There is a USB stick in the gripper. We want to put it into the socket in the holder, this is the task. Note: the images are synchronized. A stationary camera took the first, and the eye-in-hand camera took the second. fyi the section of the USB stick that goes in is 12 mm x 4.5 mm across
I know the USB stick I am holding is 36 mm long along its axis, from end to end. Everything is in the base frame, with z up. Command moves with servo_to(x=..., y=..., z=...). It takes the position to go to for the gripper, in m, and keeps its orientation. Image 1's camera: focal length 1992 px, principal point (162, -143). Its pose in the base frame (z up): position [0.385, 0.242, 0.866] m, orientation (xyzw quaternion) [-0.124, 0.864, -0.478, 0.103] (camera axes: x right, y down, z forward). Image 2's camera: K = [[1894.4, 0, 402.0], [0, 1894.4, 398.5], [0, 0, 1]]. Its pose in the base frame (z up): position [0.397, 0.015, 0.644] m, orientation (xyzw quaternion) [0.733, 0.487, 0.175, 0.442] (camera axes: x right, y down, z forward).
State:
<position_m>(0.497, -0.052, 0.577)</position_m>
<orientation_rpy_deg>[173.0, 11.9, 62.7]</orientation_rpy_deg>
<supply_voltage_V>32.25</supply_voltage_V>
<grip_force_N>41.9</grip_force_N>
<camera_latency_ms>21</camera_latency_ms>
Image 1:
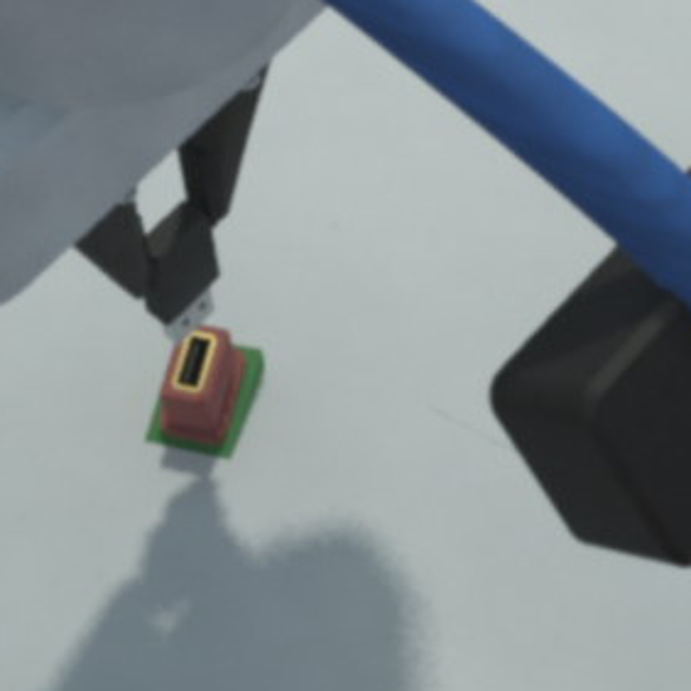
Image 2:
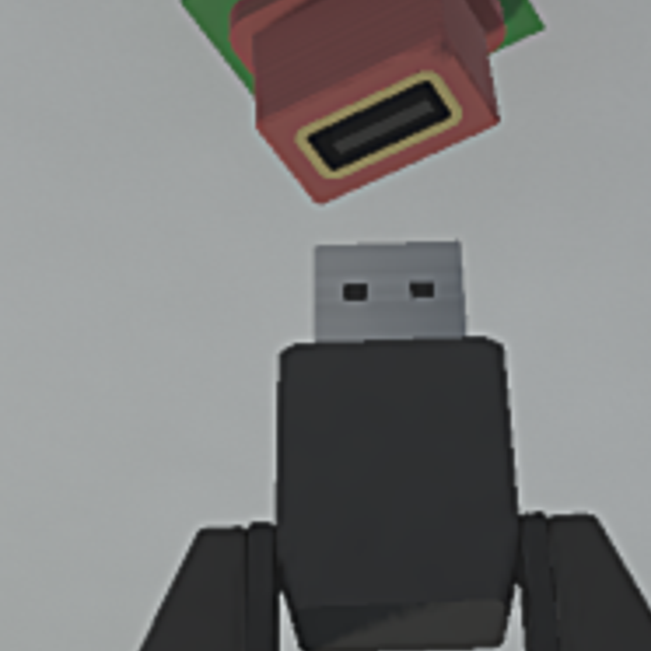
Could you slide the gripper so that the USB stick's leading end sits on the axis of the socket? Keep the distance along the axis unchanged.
servo_to(x=0.499, y=-0.052, z=0.577)

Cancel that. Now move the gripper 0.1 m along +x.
servo_to(x=0.597, y=-0.052, z=0.577)
